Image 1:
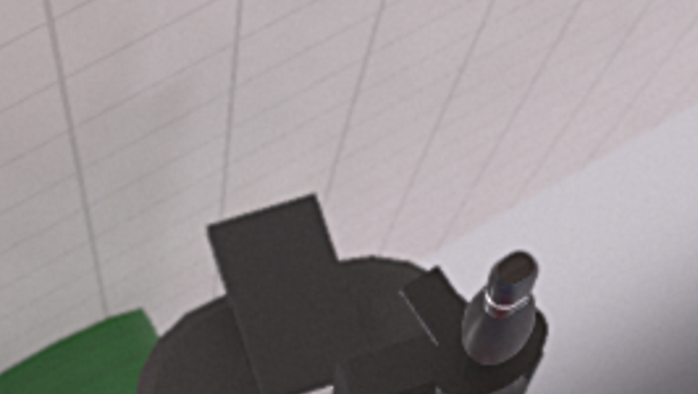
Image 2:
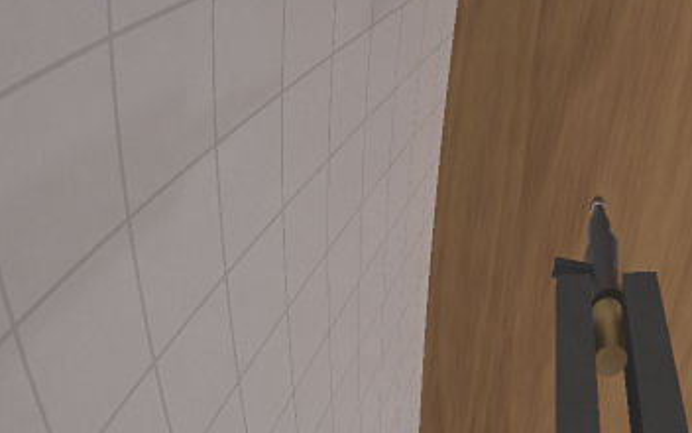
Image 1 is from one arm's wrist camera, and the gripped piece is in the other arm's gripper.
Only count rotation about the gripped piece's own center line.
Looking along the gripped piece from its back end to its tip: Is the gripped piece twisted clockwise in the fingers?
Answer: yes

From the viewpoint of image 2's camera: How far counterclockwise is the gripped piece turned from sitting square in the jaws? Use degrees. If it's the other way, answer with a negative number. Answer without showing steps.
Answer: -15

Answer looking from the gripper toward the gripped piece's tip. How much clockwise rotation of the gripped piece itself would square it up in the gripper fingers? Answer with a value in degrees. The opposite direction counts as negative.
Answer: -15

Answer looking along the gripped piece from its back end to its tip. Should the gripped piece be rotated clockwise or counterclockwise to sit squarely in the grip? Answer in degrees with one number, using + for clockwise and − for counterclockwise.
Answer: -15

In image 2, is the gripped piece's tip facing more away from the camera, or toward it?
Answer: away
